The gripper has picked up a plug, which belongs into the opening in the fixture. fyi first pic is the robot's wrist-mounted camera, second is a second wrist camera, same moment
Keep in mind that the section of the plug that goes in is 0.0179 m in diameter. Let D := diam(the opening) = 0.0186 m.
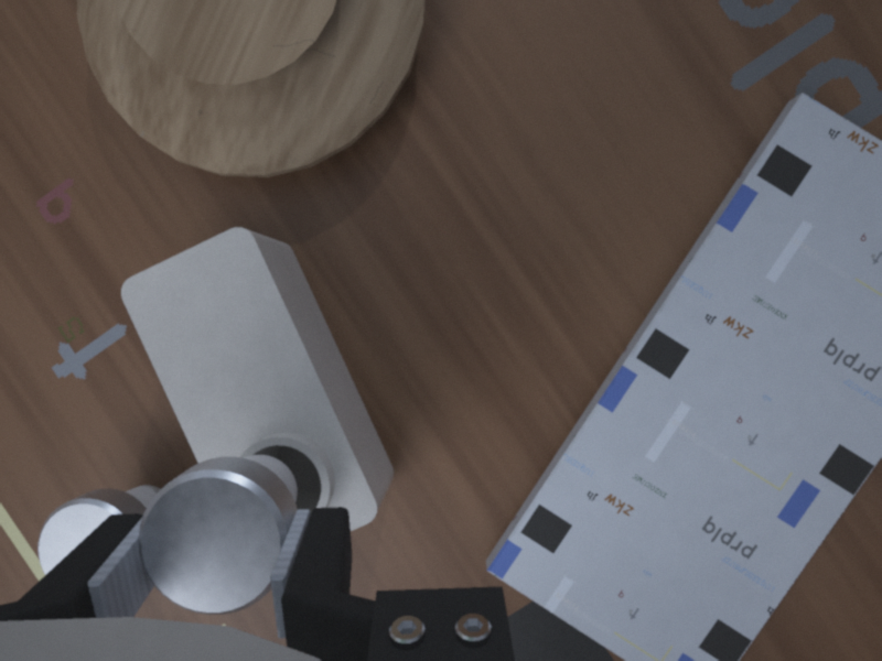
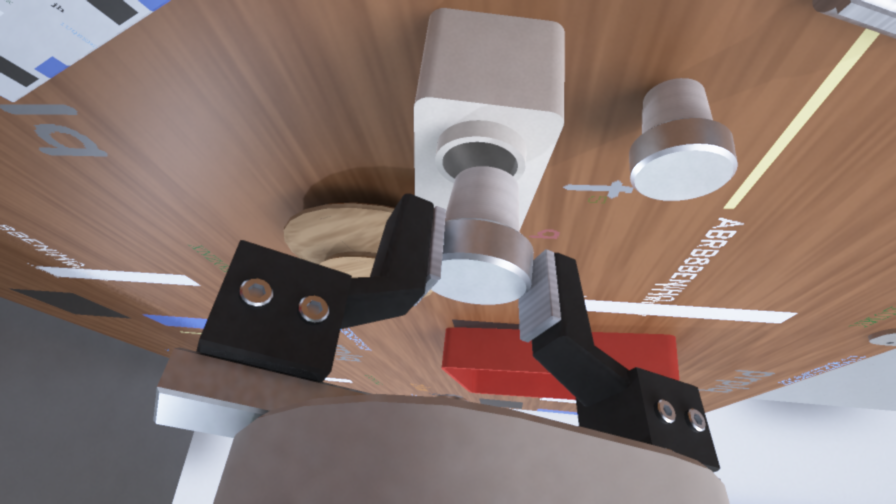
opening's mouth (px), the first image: (279,486)
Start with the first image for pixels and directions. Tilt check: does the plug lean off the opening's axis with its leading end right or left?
left
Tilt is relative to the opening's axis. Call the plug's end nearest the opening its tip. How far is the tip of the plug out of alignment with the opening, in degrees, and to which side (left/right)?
4 degrees, left
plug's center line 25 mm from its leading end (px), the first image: (213,542)
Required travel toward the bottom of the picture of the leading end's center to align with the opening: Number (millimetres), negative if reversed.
0.5
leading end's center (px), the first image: (259,491)
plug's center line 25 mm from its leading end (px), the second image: (473,279)
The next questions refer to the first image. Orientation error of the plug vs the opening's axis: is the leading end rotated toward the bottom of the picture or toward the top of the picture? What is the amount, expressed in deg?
up, 1 deg
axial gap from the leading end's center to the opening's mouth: 4.9 mm
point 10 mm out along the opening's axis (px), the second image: (476,200)
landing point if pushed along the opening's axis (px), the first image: (268,484)
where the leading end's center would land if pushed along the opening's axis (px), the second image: (487,170)
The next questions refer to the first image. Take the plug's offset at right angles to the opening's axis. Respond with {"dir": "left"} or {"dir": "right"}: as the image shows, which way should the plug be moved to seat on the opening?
{"dir": "right"}
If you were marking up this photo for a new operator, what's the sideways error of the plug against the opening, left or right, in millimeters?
Left, 2.6 mm
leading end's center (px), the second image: (486,186)
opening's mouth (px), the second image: (479,165)
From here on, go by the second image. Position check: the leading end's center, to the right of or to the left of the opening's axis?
right
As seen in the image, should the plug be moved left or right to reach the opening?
Left
